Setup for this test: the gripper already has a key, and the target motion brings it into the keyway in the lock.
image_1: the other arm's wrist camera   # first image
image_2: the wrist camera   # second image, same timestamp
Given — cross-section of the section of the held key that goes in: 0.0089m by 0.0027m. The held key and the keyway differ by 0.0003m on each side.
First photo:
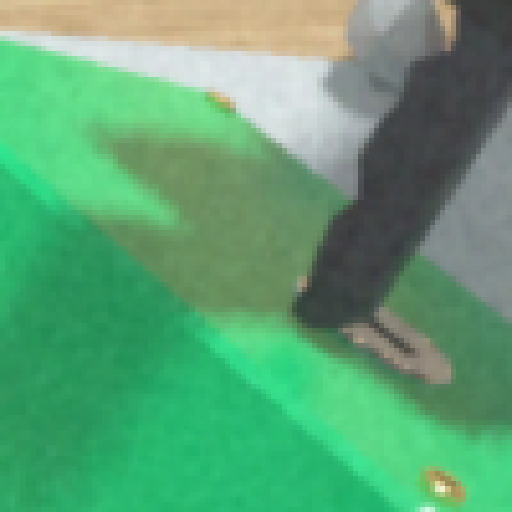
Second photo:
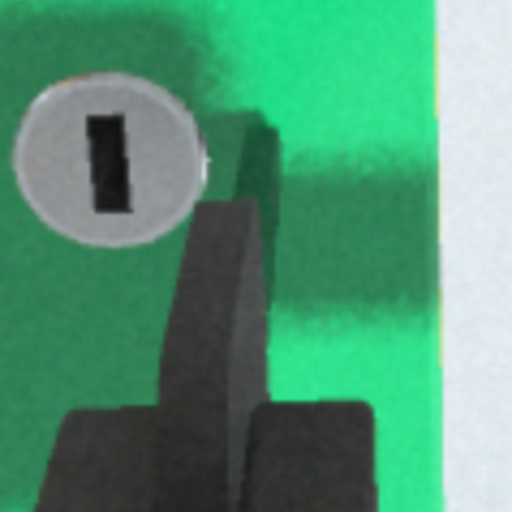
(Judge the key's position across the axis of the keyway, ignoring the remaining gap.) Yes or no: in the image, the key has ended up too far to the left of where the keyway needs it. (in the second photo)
No
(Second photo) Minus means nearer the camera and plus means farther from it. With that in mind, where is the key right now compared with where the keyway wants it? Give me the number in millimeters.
-4.1 mm
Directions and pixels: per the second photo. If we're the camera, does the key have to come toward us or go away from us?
away from us
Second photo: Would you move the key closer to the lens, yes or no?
No
